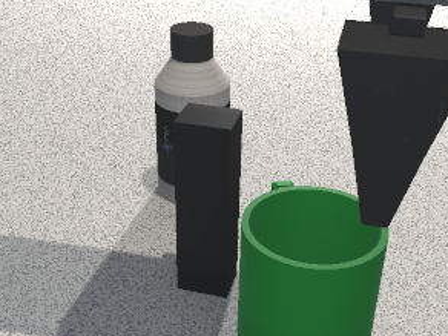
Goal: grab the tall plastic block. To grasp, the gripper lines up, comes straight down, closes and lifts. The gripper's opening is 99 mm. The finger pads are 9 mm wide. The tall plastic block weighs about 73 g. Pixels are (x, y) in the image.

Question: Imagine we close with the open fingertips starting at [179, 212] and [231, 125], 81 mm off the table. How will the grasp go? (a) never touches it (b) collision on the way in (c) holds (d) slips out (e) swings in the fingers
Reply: c
